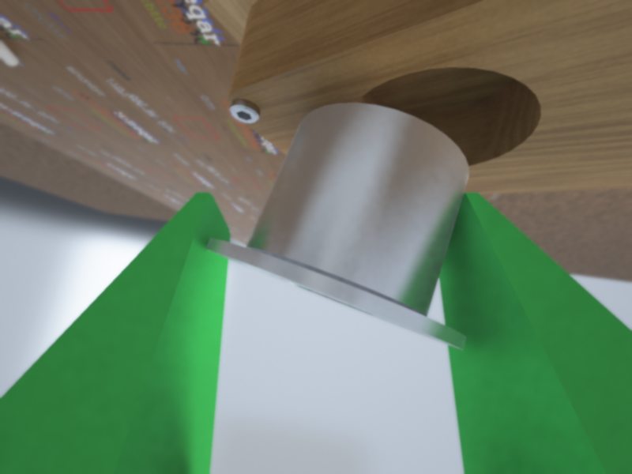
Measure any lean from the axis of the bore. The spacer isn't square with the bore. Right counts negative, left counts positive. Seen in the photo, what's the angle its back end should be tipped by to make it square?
-12°
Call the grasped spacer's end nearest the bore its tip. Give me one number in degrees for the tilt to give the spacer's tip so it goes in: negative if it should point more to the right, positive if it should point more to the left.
+12°
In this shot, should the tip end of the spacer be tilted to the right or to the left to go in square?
It should be tilted to the left.
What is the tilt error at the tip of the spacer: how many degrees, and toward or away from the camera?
4° away from the camera
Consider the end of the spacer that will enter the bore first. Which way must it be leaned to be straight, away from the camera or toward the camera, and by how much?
Toward the camera, 4°
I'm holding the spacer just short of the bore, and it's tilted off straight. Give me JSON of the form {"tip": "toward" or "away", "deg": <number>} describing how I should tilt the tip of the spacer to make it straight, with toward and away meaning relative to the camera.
{"tip": "toward", "deg": 4}
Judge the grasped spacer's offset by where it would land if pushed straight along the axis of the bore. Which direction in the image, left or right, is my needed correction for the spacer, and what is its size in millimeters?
Right, 11 mm
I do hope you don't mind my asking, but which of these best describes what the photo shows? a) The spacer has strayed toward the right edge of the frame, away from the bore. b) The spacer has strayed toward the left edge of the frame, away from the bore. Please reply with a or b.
b
